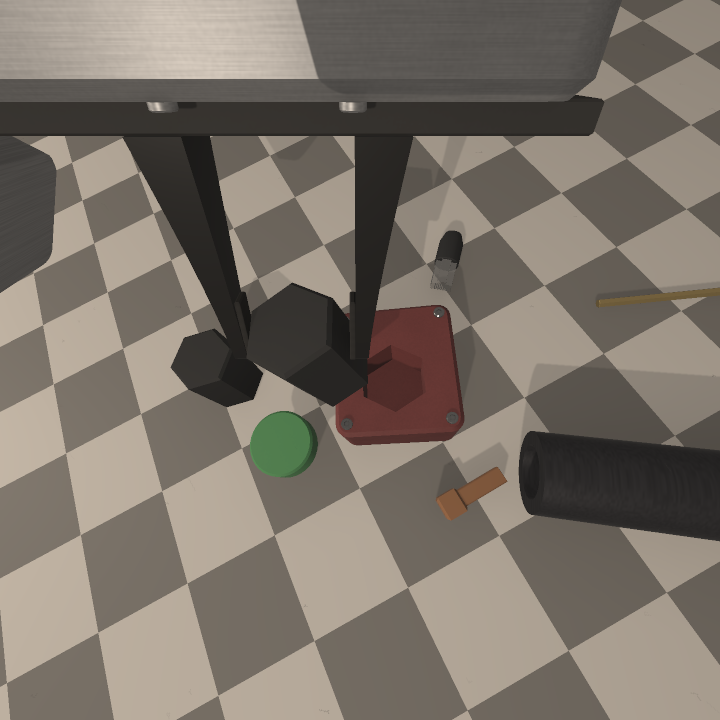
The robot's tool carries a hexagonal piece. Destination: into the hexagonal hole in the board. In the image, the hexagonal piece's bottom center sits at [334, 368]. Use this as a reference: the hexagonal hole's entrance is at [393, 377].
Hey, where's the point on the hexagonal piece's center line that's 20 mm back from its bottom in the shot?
[314, 350]
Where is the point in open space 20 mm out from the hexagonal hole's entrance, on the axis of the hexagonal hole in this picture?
[391, 362]
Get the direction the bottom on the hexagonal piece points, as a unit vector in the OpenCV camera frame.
[0.30, 0.32, 0.90]
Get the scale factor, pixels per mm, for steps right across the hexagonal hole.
2.2
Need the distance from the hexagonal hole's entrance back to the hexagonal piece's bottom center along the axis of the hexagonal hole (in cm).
2.40
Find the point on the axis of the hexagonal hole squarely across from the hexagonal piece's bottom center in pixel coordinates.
[390, 358]
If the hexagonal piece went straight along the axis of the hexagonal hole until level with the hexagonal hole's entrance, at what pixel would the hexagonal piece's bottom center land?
[344, 385]
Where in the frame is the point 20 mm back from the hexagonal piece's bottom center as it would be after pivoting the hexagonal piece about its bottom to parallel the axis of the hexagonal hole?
[323, 349]
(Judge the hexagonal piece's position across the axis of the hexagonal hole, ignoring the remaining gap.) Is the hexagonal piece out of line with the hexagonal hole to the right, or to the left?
left
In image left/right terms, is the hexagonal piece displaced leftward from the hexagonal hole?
Yes
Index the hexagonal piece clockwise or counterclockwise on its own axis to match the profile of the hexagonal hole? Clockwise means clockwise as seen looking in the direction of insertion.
counterclockwise
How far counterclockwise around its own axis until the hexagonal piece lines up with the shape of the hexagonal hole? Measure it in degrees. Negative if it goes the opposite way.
+2
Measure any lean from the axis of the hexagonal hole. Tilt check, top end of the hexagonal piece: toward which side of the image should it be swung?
Right
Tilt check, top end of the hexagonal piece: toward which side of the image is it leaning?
Left
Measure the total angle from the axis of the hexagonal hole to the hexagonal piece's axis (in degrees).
10
